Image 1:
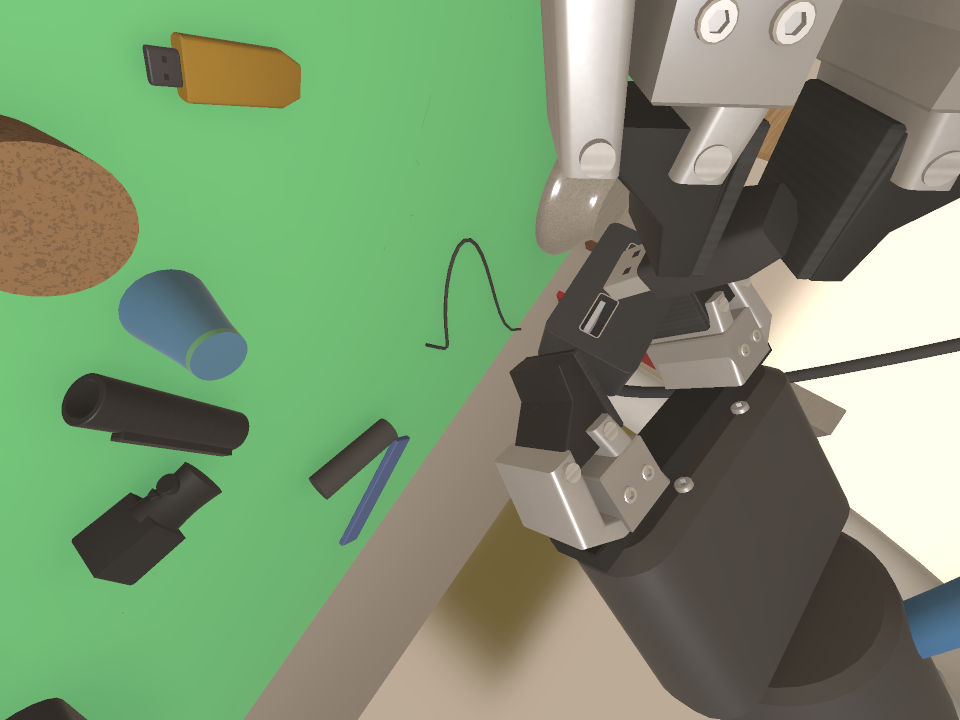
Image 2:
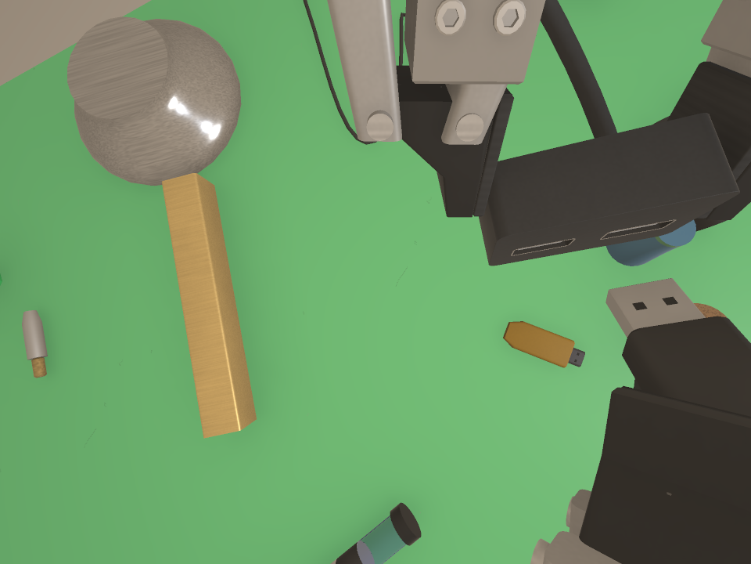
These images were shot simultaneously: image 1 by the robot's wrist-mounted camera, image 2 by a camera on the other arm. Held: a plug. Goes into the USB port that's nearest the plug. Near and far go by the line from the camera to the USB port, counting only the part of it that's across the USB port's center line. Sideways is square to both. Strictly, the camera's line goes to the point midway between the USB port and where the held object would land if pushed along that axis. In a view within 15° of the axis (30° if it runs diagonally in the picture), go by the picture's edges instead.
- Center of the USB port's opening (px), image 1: [599, 314]
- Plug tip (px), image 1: [618, 275]
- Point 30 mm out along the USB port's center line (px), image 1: [637, 235]
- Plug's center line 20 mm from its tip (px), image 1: [695, 249]
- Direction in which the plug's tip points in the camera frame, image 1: [-0.47, 0.09, 0.88]
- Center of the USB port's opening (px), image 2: [636, 229]
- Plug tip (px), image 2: [637, 290]
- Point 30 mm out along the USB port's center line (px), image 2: [681, 370]
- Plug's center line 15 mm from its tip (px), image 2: [680, 349]
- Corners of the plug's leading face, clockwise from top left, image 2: [607, 288], [672, 277], [666, 291], [604, 302]
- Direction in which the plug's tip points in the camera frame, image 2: [0.01, -0.70, 0.71]
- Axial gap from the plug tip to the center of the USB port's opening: 12.9 mm
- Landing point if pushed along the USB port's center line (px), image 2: [619, 233]
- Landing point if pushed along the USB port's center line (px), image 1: [604, 305]
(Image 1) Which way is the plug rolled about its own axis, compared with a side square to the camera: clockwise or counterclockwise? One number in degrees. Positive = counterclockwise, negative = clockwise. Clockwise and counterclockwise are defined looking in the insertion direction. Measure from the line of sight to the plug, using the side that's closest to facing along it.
+33
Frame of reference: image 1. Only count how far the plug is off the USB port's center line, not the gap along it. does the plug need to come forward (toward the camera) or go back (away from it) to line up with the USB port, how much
forward, 3.2 mm
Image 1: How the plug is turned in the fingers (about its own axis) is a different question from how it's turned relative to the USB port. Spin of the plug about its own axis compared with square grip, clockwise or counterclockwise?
Clockwise
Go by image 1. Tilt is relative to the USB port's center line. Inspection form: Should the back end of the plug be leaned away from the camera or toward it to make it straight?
The back end should be leaned 3° away from the camera.
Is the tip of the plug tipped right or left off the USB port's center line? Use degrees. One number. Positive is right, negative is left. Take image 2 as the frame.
-14
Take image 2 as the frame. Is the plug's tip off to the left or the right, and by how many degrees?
The left, 14°
